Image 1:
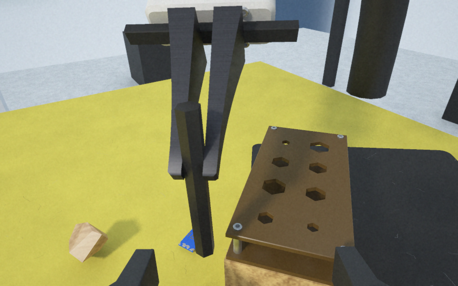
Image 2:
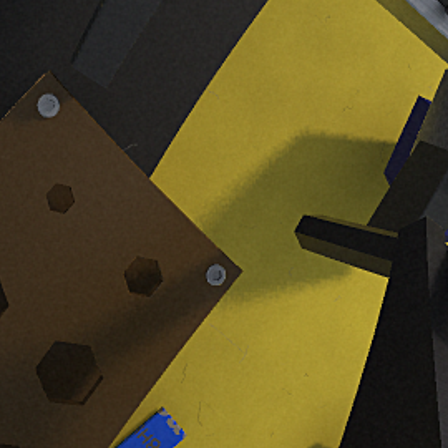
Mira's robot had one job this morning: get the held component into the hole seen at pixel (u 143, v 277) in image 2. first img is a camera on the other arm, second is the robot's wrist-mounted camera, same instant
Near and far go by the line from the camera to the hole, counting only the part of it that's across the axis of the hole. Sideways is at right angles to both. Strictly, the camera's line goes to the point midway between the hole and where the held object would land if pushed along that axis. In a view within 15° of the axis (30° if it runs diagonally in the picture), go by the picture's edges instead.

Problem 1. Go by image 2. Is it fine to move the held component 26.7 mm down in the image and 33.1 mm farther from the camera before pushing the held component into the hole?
No. That move goes the wrong way. Roll the held component 12° clockwise, as seen from its back end. Move the held component 26.7 mm down in the image and 33.1 mm closer to the camera. Then slide it straight in.
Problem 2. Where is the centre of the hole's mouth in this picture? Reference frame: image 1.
(265, 217)
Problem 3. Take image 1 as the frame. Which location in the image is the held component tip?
(205, 249)
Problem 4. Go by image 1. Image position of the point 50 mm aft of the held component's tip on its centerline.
(195, 166)
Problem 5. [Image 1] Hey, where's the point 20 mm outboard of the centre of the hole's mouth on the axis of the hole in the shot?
(267, 191)
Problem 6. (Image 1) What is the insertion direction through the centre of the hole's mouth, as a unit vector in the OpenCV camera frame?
[0.01, 0.85, 0.53]
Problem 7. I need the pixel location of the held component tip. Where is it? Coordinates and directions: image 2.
(311, 231)
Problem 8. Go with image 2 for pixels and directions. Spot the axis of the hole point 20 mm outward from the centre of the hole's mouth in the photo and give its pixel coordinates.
(164, 295)
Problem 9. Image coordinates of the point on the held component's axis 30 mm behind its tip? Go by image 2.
(378, 251)
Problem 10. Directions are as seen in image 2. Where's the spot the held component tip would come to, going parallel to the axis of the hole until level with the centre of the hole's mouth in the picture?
(299, 228)
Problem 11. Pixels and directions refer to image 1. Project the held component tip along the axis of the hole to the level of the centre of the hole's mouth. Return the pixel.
(206, 258)
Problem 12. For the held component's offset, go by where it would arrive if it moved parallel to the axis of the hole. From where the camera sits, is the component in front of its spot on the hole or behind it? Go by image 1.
in front
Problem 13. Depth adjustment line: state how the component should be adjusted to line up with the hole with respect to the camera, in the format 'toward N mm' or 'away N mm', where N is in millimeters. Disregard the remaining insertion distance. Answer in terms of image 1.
away 28.0 mm
